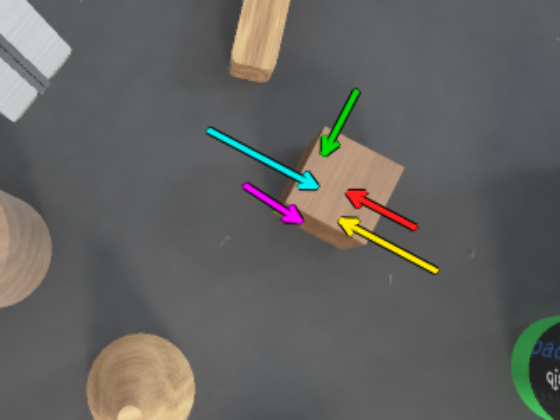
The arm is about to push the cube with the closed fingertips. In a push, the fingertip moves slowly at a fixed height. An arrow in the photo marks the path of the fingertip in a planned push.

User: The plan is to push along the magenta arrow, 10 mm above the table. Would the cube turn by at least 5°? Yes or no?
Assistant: Yes
